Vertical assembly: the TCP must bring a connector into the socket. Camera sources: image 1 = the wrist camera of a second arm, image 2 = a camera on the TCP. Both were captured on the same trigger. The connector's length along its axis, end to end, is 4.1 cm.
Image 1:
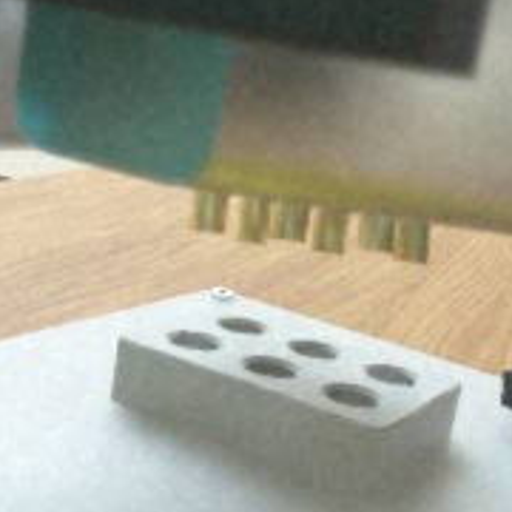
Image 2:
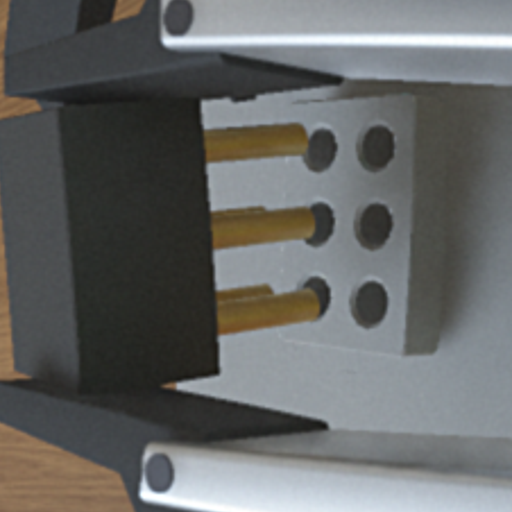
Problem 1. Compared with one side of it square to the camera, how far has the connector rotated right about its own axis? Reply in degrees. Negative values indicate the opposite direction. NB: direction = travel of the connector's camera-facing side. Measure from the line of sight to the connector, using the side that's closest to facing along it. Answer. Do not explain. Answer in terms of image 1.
-26

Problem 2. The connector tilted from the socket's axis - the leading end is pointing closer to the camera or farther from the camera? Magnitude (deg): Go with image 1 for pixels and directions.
closer, 16°

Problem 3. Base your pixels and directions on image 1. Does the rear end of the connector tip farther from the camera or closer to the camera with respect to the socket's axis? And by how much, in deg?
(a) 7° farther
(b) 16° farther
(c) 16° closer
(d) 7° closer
b

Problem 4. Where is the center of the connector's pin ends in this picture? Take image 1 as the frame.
(308, 247)

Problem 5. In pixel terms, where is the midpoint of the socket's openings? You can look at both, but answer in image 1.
(294, 357)

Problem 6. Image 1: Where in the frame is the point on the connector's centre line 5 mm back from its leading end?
(313, 209)

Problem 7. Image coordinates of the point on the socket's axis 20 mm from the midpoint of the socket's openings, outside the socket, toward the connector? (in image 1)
(319, 212)

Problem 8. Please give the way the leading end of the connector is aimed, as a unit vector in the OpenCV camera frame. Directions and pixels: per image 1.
[-0.15, 0.99, -0.04]

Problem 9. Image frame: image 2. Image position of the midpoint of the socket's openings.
(344, 223)

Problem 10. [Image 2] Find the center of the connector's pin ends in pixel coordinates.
(283, 221)

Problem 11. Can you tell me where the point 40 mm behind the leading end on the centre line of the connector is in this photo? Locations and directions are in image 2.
(38, 249)

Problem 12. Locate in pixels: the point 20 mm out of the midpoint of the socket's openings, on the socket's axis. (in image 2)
(259, 216)

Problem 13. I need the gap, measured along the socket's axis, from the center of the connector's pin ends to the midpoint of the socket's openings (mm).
15.2 mm

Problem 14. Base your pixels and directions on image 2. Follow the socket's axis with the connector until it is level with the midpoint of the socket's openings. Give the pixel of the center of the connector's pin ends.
(346, 226)

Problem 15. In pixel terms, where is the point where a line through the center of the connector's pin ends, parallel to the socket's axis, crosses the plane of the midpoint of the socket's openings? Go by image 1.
(289, 357)

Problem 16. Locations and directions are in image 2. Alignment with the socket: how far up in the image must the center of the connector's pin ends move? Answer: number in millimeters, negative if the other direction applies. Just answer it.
0.5
